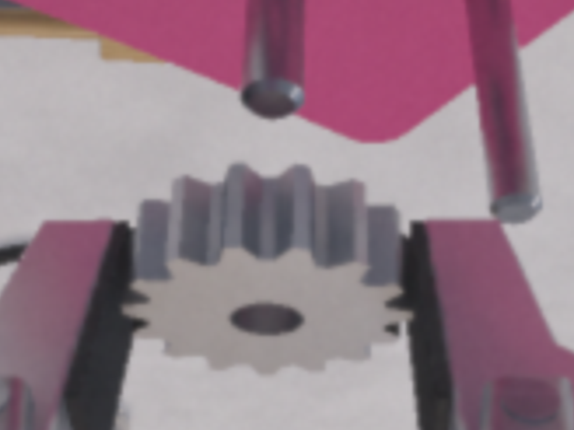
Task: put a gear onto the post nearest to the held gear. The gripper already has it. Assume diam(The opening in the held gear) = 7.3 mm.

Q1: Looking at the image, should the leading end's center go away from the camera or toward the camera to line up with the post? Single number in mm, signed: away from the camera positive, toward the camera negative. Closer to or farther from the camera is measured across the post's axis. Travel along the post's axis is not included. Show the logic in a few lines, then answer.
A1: Leading end at (268, 241), post at (272, 105)
Gap along the axis ≈ 14.7 mm
Pushed straight on, it lands at (272, 126)
Its miss has a component of 20.8 px away from the camera
Scale that way ≈ 5.68 px/mm
Offset = 20.8 / 5.68 = 3.7 mm
Answer: -3.7
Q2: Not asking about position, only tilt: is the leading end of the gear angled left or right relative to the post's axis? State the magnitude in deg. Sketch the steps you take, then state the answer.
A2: Leading end at (268, 241)
10 mm back along its center line: (266, 331)
If it were straight, that would be at (266, 331)
The difference has a component of 0.0 px left
At about 10.38 px/mm, that's 0.0 / 10.38 = 0.0 mm
Its back end leans asin(0.0 / 10) = 0° that way
Answer: 0°
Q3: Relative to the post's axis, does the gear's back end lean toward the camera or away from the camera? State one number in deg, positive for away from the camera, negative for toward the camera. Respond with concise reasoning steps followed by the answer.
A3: If it were straight, the gear would be seen about 60° from end-on
It's seen about 60° from end-on
Its back end leans 60 - 60 = 0°
Answer: 0
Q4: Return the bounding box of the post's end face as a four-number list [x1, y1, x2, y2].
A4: [248, 90, 295, 119]
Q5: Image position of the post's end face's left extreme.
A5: (248, 104)
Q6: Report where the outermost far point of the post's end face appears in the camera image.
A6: (271, 119)
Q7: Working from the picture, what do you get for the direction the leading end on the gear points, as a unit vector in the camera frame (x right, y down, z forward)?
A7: [0.00, -0.90, 0.44]
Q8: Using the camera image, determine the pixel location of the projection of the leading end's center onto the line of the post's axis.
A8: (268, 222)
